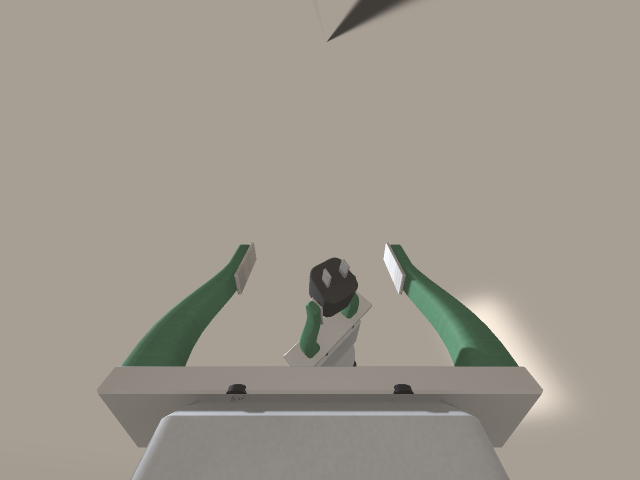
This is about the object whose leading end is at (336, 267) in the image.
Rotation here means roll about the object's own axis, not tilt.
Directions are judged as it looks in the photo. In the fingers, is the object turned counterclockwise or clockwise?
Clockwise
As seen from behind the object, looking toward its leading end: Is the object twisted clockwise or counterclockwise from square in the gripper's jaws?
Counterclockwise
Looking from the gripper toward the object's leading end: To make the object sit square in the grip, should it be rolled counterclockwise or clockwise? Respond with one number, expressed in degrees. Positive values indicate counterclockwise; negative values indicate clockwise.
-12
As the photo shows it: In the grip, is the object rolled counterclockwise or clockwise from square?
Clockwise
